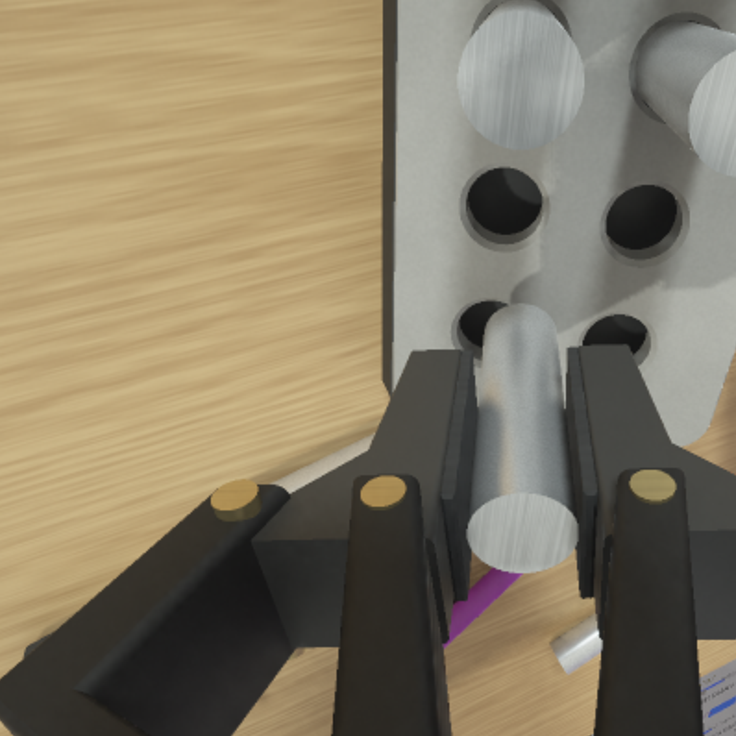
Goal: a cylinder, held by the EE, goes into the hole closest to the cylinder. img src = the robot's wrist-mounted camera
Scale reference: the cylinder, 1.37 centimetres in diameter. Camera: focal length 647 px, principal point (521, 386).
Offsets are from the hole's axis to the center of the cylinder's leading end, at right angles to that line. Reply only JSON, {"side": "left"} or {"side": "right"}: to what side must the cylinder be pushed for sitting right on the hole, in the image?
{"side": "left"}
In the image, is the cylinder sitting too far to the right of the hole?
Yes
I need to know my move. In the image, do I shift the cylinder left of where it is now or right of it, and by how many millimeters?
Left of it, 5.7 mm
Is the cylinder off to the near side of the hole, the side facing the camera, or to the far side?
near
